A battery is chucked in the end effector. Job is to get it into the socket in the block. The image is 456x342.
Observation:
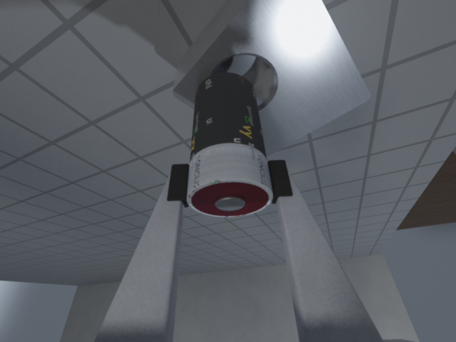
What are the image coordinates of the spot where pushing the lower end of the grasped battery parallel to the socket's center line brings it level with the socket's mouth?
(225, 94)
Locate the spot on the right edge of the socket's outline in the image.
(274, 85)
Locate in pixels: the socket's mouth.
(242, 88)
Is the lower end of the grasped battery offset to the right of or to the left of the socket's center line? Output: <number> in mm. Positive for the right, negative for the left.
-9.9
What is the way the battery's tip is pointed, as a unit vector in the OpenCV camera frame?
[-0.03, -0.83, 0.56]
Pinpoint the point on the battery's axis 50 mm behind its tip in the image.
(229, 177)
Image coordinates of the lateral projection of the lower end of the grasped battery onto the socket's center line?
(243, 94)
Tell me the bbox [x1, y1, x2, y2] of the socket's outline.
[211, 57, 274, 113]
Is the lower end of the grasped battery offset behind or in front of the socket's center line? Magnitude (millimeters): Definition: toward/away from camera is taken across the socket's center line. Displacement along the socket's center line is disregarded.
Behind, 2.6 mm
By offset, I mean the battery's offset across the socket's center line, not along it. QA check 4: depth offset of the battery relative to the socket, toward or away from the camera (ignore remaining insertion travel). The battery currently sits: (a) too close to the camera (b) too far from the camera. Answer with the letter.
b
